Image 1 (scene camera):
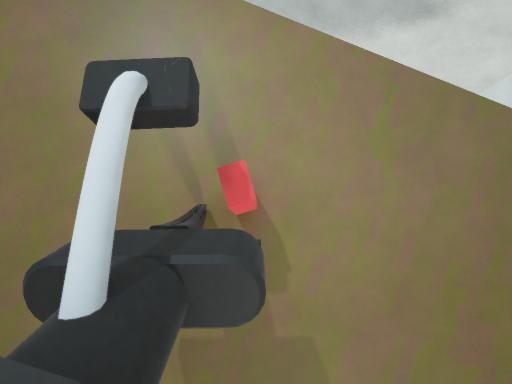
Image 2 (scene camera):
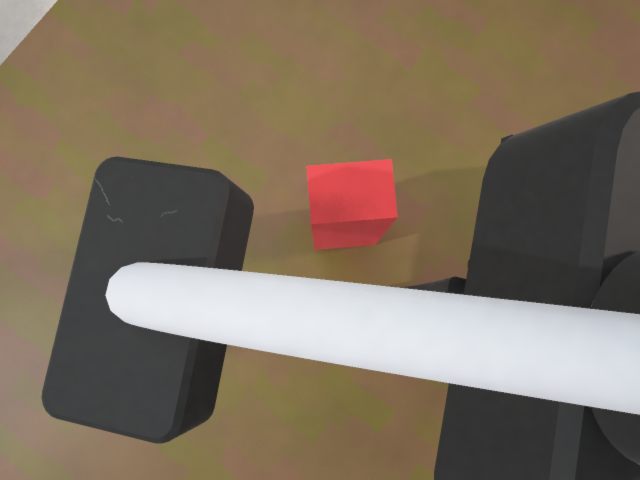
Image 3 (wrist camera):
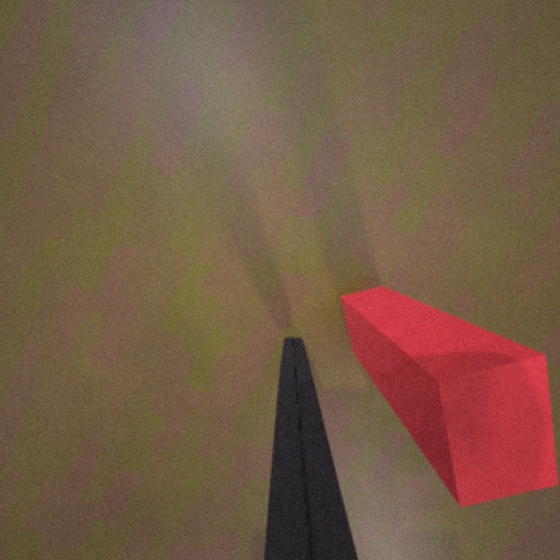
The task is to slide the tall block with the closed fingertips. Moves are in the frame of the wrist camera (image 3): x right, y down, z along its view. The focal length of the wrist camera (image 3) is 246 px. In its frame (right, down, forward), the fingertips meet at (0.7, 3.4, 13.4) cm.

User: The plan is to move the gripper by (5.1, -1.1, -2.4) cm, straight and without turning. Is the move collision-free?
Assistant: No.
